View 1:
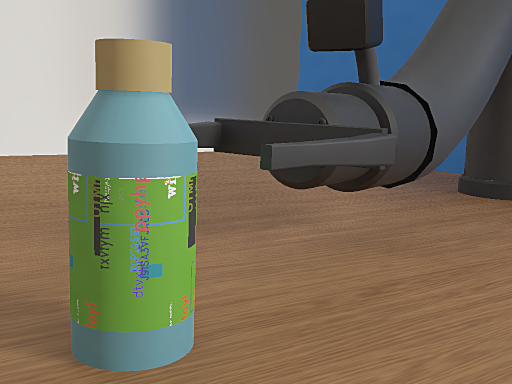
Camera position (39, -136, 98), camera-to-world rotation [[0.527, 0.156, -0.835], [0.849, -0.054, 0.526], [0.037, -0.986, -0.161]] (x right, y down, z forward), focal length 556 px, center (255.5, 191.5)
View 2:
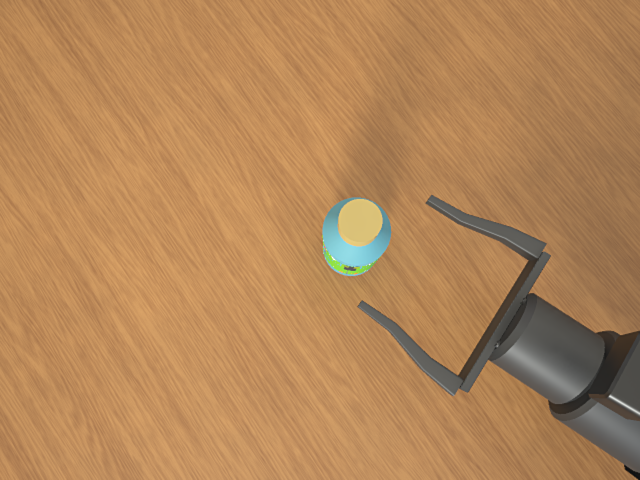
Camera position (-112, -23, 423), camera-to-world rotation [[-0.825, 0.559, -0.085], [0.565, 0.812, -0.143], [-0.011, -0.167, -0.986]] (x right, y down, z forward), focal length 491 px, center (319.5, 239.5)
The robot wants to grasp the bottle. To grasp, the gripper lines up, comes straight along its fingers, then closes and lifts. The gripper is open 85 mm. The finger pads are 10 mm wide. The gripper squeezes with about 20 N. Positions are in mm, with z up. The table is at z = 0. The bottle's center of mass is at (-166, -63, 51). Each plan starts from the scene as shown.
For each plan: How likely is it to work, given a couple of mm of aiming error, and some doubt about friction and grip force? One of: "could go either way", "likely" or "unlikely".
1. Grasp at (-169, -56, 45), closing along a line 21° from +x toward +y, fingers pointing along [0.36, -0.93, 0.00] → could go either way
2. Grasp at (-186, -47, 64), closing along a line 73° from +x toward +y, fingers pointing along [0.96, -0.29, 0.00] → unlikely
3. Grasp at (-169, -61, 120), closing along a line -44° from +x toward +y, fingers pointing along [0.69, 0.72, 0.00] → likely
